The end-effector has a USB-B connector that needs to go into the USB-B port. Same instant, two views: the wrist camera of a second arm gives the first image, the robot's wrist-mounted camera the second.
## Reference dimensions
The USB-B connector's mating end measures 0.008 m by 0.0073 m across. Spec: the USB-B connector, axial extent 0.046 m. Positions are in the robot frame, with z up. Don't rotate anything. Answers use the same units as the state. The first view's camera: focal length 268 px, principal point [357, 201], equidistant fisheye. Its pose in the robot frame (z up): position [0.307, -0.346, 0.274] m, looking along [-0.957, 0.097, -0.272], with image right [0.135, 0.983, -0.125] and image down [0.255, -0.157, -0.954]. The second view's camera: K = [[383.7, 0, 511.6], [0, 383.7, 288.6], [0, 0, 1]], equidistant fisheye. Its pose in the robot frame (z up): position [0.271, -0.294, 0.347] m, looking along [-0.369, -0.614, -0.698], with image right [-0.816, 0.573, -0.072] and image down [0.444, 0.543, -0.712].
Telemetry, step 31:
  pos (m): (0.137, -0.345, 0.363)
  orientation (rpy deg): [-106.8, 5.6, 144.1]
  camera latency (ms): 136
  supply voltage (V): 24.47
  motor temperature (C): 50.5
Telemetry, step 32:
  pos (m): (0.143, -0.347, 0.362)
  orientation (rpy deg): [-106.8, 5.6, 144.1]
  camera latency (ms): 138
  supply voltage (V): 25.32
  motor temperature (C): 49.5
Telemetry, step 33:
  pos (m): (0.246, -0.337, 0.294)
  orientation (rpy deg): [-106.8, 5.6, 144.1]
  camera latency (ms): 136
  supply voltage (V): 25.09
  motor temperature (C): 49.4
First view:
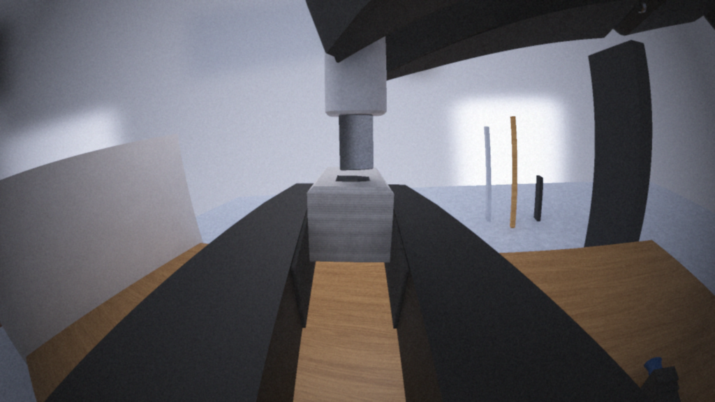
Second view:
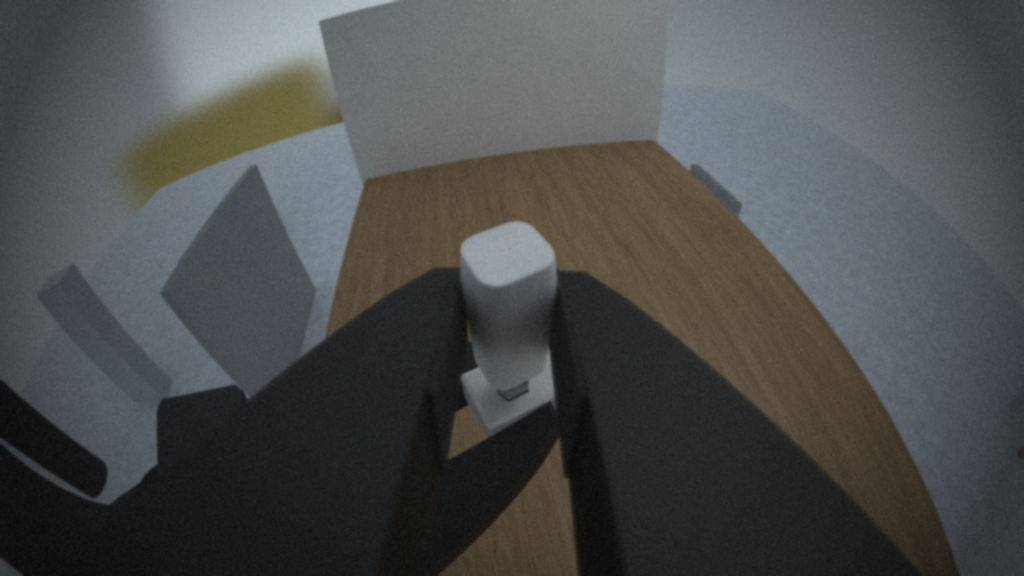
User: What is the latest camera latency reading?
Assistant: 136 ms
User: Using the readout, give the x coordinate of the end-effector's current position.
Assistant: 0.246 m
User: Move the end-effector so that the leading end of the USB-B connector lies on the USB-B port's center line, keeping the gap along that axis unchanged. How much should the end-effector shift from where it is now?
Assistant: (-0.001, -0.001, 0.000)
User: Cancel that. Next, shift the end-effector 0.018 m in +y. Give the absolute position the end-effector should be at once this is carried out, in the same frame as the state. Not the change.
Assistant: (0.246, -0.319, 0.294)
